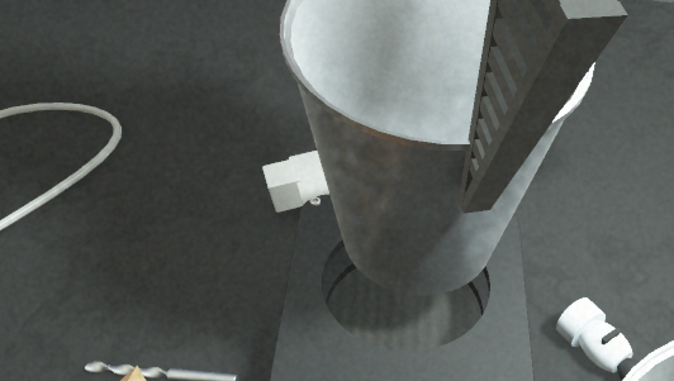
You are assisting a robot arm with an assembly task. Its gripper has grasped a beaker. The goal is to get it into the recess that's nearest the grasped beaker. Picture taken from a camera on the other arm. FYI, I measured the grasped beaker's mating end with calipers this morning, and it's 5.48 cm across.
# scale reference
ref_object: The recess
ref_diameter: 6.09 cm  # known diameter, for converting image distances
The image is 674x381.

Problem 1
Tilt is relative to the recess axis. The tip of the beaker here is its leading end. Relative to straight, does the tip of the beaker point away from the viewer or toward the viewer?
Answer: away

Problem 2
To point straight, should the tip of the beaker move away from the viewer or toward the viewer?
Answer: toward

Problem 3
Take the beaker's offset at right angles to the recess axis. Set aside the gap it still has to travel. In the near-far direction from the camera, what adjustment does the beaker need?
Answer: Move it nearer the camera.

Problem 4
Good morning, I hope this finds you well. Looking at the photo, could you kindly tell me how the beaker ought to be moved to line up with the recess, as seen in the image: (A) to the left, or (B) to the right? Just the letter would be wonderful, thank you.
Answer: A

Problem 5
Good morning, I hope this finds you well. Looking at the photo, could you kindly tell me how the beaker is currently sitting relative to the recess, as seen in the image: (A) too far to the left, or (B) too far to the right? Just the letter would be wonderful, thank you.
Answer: B

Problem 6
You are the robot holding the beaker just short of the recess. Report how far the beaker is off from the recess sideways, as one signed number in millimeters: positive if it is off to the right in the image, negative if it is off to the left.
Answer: +3.0 mm
